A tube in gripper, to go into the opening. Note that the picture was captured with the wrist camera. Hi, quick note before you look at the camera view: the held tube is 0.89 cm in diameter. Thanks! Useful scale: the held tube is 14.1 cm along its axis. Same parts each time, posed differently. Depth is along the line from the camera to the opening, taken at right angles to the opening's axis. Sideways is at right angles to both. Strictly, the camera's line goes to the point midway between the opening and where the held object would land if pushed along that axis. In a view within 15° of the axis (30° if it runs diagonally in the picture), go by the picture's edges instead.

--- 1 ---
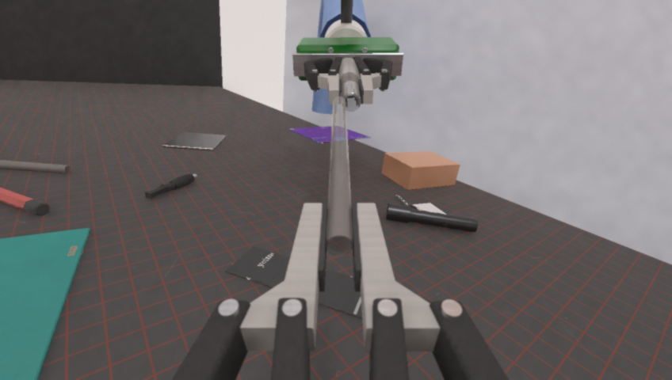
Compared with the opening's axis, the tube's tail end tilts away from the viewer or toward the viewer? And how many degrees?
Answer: 0°

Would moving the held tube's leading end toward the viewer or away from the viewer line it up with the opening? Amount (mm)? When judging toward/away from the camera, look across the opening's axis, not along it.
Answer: 1.1 mm away
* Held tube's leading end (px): (339, 102)
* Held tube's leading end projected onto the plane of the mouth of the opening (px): (339, 101)

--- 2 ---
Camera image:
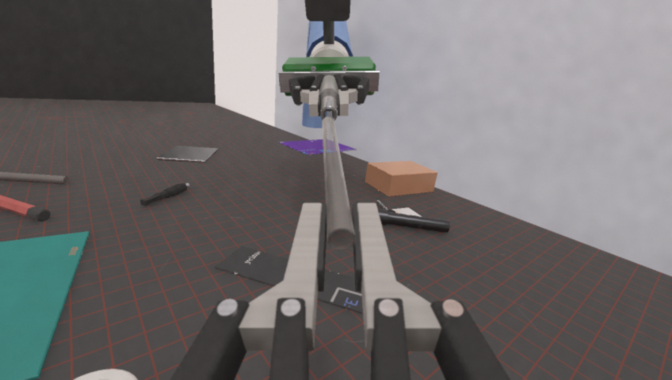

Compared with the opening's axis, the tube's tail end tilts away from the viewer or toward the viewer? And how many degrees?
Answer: 4° toward

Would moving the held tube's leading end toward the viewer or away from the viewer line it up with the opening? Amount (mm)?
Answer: 1.4 mm away
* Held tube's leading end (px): (328, 122)
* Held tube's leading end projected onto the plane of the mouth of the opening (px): (328, 112)

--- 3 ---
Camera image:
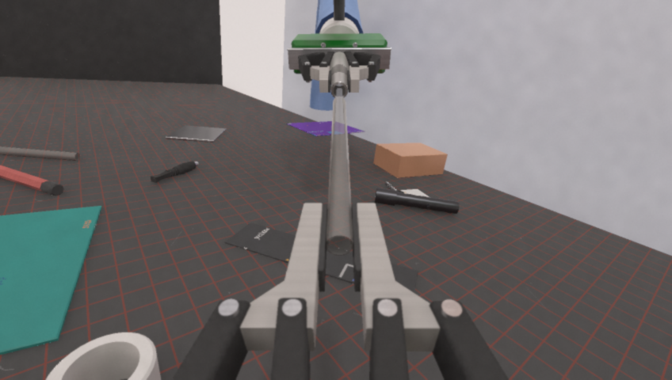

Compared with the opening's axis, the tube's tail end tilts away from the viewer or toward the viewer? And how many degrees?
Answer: 0°

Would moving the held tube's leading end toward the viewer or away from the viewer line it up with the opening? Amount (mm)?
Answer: 0.0 mm
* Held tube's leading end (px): (339, 102)
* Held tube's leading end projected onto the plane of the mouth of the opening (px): (339, 90)

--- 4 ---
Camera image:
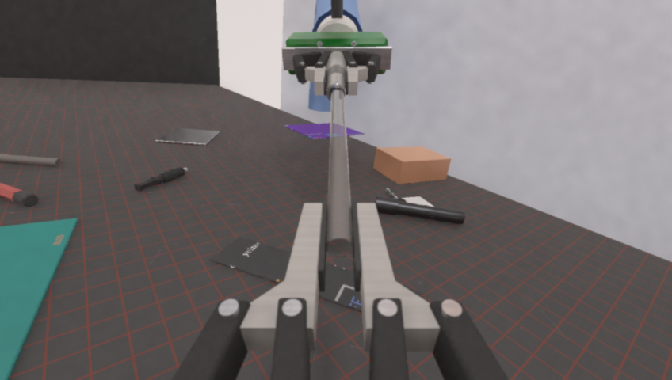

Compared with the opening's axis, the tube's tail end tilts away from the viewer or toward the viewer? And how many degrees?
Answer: 2° away

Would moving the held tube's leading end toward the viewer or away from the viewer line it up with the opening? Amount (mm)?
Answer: 0.4 mm away
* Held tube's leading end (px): (337, 96)
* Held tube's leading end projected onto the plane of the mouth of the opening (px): (337, 92)

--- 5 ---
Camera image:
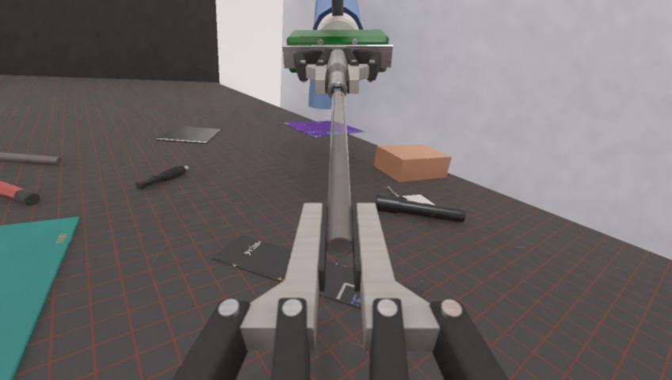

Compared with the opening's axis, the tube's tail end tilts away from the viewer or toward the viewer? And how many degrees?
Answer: 1° away

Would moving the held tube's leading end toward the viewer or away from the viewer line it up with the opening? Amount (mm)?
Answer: 1.3 mm toward
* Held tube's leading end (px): (338, 97)
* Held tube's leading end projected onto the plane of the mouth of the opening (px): (338, 93)

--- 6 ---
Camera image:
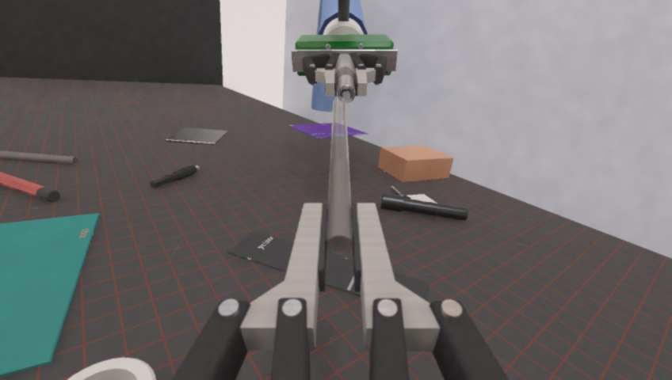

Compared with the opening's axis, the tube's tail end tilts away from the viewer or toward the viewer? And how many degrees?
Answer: 0°
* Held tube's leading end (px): (339, 102)
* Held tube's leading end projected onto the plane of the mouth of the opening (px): (339, 94)

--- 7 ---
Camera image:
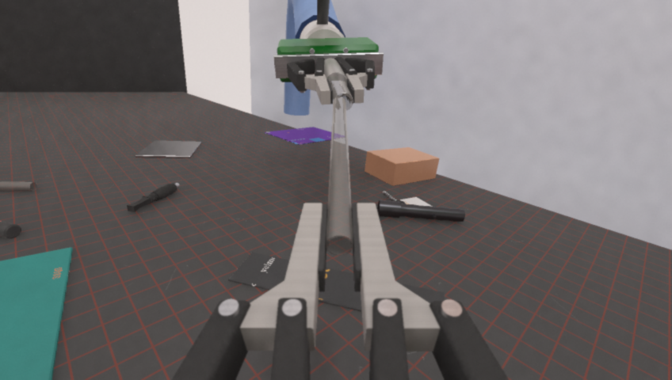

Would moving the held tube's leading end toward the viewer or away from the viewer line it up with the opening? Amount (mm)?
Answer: 2.3 mm away
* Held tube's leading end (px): (339, 102)
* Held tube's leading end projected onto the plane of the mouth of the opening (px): (338, 100)
